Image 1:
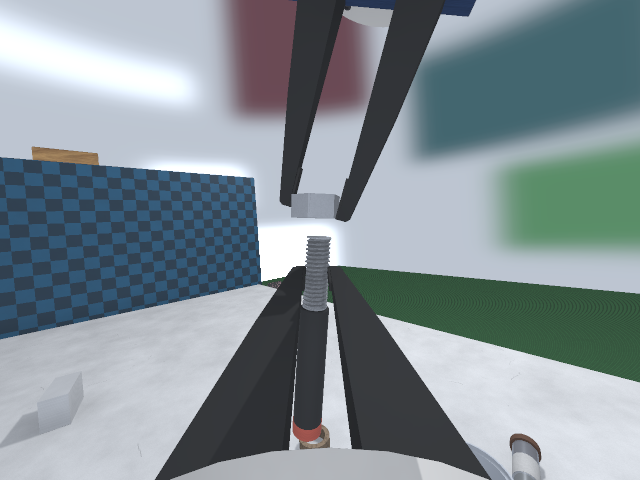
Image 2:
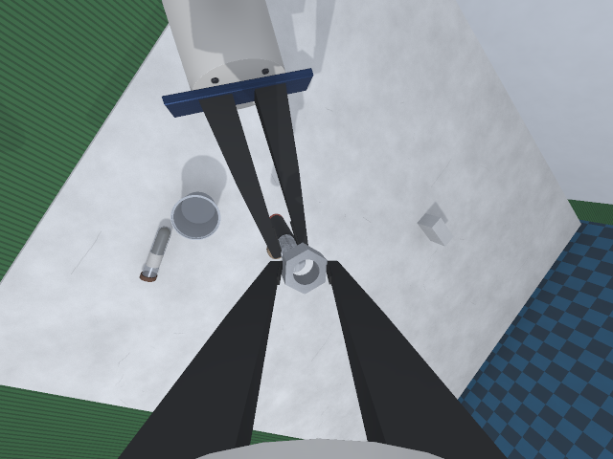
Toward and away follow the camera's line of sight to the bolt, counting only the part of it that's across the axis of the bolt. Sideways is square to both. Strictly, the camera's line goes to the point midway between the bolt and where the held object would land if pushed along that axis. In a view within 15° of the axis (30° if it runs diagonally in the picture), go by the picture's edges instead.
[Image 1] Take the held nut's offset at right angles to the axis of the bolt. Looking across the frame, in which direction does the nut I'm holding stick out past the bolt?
To the left.
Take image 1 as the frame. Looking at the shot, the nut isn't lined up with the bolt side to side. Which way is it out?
Left
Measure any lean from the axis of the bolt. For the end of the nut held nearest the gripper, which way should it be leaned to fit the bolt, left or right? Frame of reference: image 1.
right
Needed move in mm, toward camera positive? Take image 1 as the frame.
-3 mm
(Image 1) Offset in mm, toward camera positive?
3 mm
